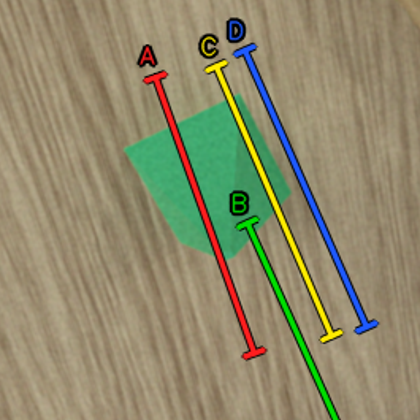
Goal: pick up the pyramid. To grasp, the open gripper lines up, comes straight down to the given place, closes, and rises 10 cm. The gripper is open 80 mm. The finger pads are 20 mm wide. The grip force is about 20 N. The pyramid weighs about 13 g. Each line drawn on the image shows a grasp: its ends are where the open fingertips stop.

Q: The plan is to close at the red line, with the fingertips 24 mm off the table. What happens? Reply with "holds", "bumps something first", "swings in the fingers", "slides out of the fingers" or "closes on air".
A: holds
